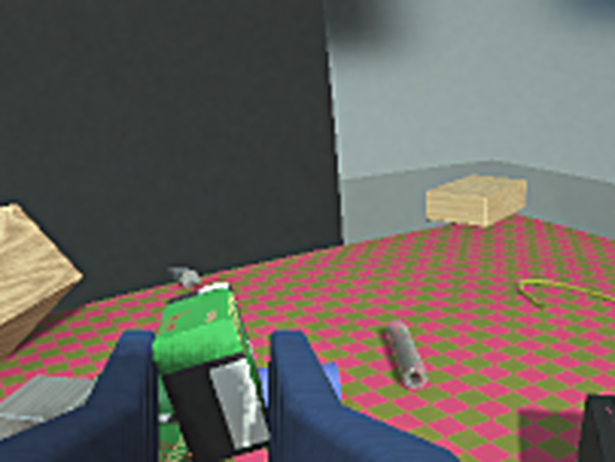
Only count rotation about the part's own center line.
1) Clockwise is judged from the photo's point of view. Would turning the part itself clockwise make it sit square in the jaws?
Yes
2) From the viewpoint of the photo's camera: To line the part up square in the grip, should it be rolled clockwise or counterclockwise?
Clockwise
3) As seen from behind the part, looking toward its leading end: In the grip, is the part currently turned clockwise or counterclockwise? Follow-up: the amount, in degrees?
Counterclockwise, 18°
